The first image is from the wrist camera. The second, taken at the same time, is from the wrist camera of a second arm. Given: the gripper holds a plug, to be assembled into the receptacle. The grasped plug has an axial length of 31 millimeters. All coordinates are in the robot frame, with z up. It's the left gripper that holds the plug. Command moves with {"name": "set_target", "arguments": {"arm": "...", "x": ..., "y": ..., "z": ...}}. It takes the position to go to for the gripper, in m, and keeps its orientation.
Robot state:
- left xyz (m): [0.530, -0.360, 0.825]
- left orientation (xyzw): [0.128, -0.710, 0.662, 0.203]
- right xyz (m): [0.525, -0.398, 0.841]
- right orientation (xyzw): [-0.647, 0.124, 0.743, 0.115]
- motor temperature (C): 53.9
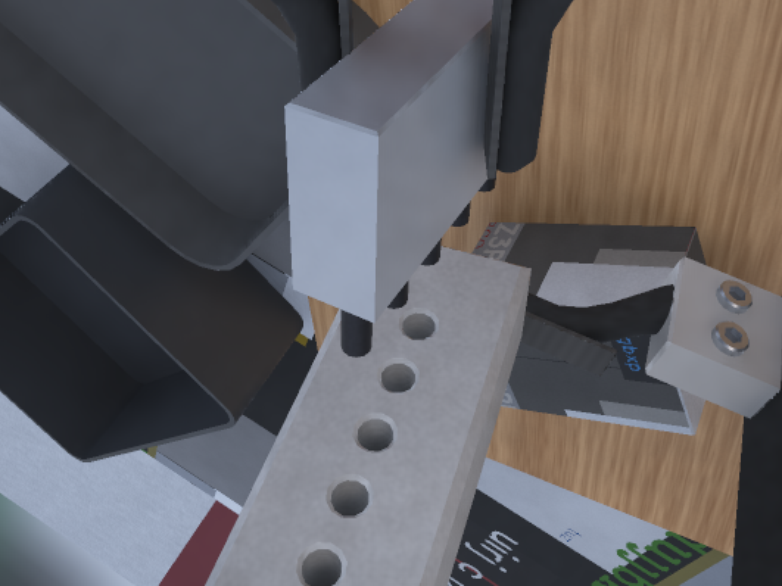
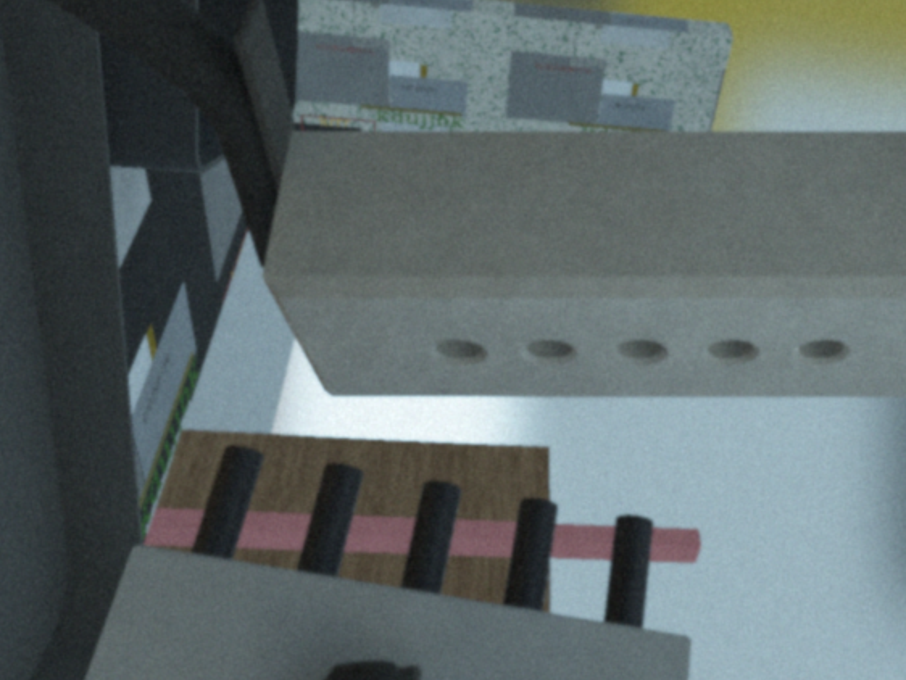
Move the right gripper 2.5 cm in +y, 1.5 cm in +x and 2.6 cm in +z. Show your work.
Now at [0.525, -0.398, 0.841]
Move by [0.015, 0.025, 0.026]
x: 0.525 + 0.015 = 0.540
y: -0.398 + 0.025 = -0.373
z: 0.841 + 0.026 = 0.867
Answer: {"name": "set_target", "arguments": {"arm": "right", "x": 0.540, "y": -0.373, "z": 0.867}}
